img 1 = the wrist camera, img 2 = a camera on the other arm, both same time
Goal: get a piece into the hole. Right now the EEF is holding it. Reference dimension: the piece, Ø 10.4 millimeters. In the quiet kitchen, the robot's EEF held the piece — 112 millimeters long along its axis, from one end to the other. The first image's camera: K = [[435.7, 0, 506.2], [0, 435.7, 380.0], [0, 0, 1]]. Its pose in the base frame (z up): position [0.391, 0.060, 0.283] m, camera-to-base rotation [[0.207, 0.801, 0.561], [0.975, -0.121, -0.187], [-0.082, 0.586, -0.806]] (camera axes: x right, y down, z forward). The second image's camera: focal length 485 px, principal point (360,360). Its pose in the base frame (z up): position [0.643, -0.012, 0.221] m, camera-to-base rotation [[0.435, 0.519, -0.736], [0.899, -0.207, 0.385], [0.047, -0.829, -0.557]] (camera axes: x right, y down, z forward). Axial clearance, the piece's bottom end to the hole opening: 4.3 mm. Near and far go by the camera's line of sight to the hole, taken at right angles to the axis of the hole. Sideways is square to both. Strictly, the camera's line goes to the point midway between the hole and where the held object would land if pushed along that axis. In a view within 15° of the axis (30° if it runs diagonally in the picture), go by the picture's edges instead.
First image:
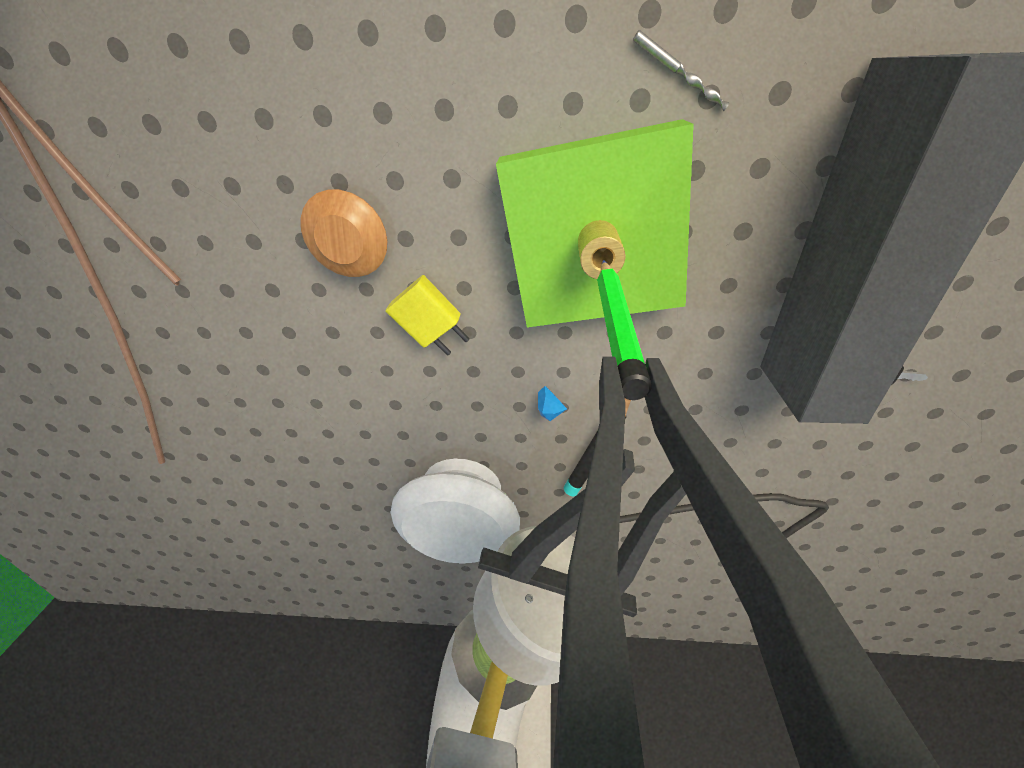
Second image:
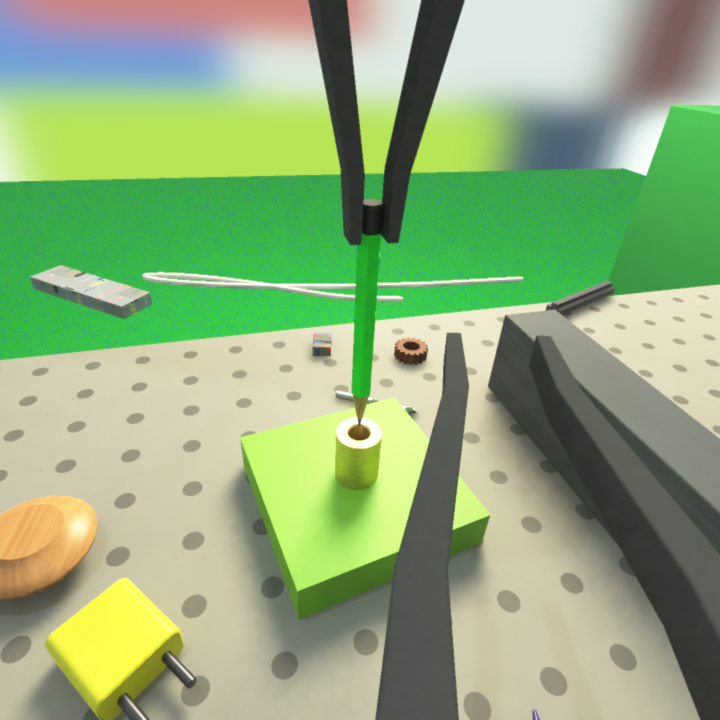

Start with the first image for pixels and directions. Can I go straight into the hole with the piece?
Yes. It's lined up and straight, so slide it straight in.
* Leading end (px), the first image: (603,261)
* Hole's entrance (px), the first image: (602,259)
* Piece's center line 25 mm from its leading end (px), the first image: (608,280)
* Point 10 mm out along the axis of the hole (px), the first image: (604,266)
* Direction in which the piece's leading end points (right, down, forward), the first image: [0.09, -0.59, 0.80]
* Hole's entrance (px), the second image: (359,432)
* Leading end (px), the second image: (359,425)
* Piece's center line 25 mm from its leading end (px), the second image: (361,386)
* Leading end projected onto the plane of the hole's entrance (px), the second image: (358,431)
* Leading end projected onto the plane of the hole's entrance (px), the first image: (602,258)
